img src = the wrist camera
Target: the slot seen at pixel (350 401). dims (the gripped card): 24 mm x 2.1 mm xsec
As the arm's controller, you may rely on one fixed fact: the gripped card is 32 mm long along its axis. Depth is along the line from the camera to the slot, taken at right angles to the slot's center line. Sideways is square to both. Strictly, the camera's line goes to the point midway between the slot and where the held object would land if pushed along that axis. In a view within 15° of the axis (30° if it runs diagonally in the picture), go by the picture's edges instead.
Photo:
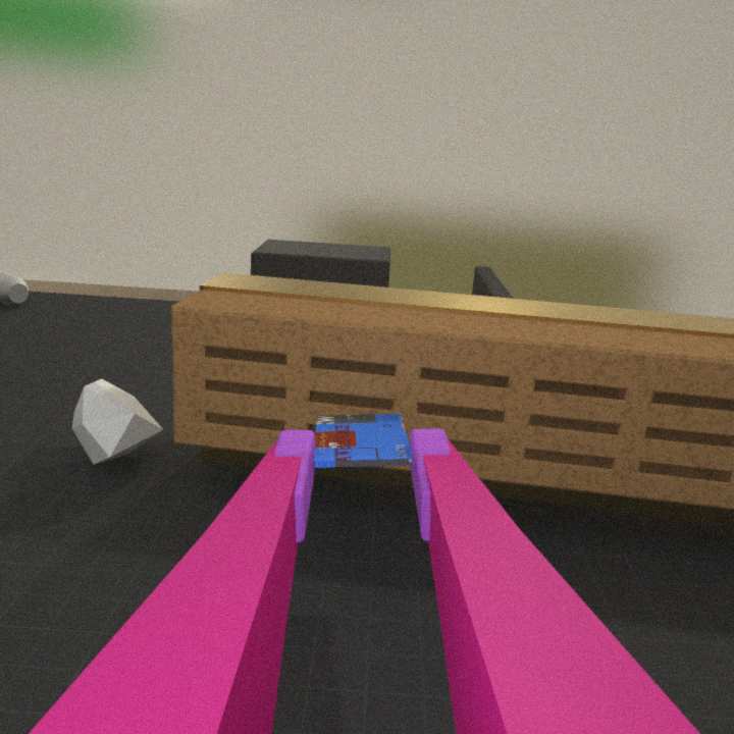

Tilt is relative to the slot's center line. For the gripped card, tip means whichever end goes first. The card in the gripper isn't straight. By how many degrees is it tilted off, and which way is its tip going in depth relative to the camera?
5.3°, tip away from the camera

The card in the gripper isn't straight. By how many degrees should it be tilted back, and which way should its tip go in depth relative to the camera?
5.3°, tip toward the camera

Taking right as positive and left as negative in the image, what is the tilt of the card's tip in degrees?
-9.5°

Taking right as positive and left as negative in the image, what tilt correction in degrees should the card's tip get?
9.5°

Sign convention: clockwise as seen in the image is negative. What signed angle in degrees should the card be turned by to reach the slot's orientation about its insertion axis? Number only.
-4.1

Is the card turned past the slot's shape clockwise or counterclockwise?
counterclockwise

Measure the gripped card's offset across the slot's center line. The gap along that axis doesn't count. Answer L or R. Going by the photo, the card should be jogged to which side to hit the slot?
L

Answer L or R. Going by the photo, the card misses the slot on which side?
R

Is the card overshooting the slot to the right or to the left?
right
